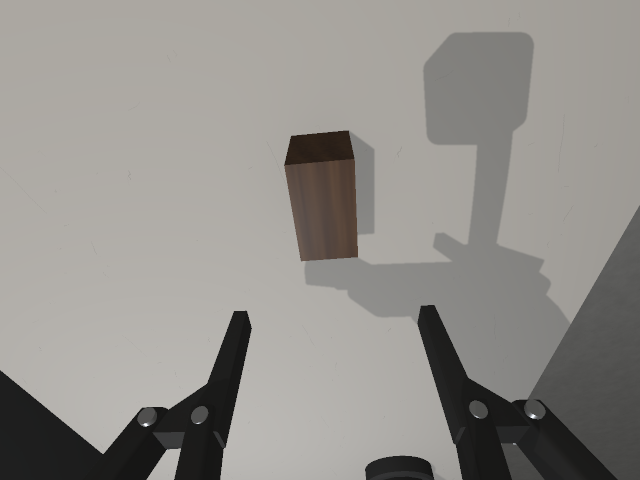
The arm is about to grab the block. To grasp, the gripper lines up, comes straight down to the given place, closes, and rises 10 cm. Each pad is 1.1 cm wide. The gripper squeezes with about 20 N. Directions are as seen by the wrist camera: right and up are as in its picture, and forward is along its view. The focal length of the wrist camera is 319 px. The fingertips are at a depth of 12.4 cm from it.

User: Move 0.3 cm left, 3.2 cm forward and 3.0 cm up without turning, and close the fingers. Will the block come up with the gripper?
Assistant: No.

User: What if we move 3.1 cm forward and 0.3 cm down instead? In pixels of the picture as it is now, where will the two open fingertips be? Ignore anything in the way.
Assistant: [263, 311] and [399, 307]

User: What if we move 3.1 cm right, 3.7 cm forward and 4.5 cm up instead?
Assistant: [325, 212] and [457, 207]
